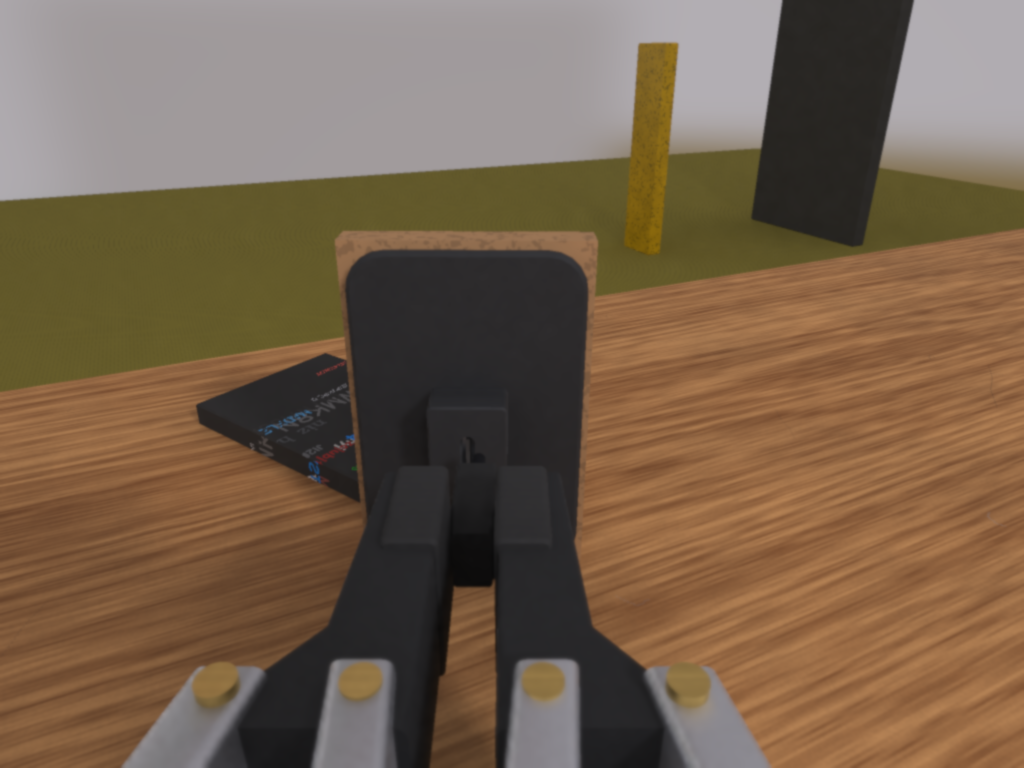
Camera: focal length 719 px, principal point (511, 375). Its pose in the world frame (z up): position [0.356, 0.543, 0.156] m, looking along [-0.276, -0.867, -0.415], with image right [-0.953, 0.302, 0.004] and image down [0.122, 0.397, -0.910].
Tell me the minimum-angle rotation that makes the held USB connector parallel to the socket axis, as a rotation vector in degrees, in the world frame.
[-2, 1, 0]
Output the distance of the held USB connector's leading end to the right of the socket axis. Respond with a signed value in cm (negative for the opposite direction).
+0.26
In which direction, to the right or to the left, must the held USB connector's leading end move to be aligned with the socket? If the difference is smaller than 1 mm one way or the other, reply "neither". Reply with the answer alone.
left
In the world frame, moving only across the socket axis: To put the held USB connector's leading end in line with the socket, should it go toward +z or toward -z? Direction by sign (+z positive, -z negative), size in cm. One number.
-0.10
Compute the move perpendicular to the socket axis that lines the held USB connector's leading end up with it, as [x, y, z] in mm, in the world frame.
[2.5, -0.8, -1.0]
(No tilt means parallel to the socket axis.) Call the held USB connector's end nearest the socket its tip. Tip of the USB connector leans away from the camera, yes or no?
Yes
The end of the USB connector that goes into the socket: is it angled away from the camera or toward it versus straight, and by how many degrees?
Away from the camera, 2°
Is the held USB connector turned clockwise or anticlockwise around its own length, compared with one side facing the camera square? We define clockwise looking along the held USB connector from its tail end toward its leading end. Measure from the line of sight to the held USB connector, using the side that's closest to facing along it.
anticlockwise
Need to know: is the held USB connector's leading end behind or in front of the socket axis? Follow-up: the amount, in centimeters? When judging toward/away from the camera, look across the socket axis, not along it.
0.12 cm in front
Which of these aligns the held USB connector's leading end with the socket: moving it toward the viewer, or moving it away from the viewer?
away
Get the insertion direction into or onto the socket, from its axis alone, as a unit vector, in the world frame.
[-0.30, -0.95, 0.00]
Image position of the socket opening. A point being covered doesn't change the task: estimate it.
(467, 455)
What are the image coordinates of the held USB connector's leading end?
(479, 471)
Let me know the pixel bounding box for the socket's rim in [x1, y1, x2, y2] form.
[459, 437, 475, 474]
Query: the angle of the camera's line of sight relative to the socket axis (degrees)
31
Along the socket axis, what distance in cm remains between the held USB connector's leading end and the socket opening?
0.74 cm
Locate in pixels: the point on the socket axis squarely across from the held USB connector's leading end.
(465, 475)
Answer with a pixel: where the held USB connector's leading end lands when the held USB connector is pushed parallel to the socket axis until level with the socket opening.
(480, 451)
